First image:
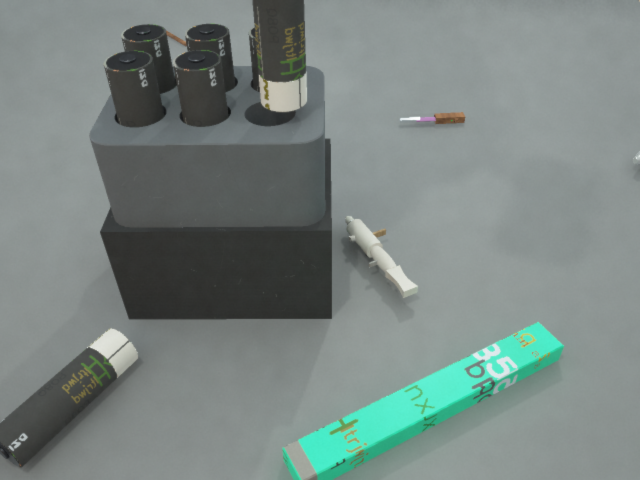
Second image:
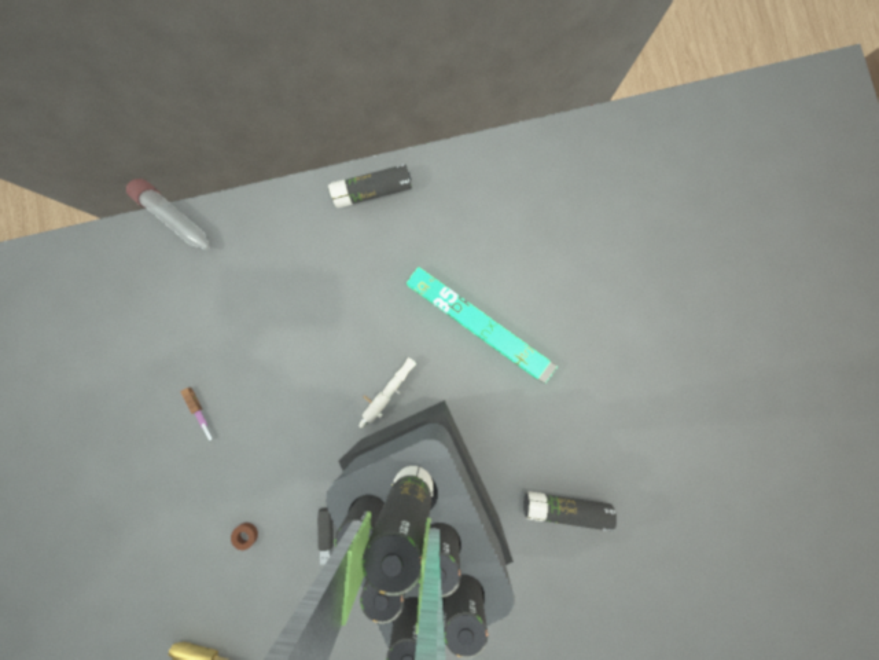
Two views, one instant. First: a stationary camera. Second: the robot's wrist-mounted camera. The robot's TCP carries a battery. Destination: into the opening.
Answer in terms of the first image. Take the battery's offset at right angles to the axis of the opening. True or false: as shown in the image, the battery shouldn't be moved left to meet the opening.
False

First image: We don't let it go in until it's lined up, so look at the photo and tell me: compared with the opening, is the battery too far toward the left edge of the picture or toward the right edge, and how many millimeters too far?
Toward the right edge, 7 mm

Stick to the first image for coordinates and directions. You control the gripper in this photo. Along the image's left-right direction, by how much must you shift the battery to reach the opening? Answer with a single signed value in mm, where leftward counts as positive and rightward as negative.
+7 mm

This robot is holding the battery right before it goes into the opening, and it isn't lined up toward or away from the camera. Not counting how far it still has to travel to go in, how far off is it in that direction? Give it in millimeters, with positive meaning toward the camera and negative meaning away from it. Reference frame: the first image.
+2 mm
